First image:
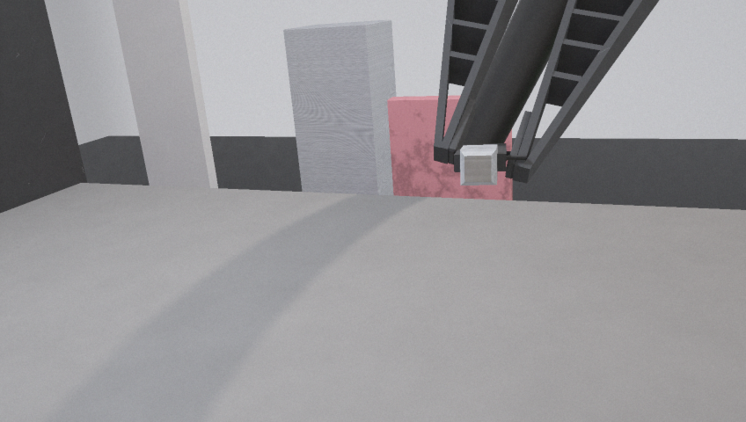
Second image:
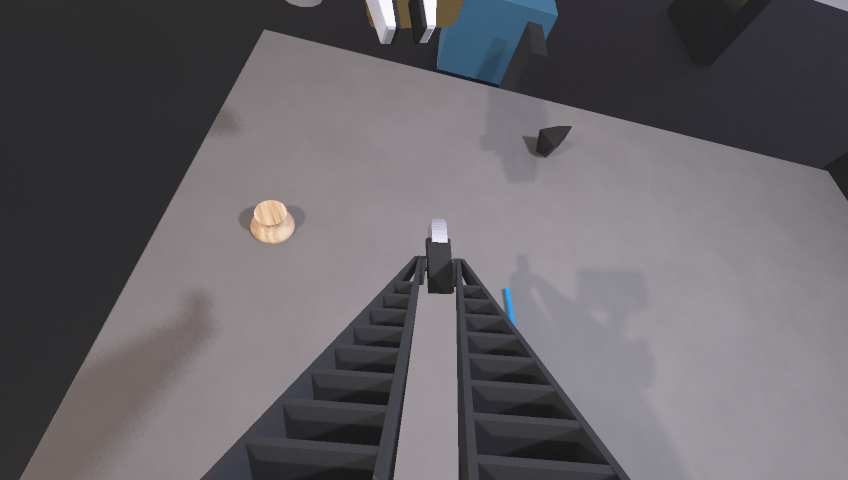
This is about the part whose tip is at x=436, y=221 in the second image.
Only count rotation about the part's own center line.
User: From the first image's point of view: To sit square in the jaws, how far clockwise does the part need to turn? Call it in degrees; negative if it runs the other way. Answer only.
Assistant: 14
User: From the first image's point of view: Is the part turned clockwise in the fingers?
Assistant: No
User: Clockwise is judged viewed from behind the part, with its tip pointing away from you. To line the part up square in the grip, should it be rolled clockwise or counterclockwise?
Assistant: Counterclockwise
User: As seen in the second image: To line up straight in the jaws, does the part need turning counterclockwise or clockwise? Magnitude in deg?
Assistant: 14 degrees counterclockwise
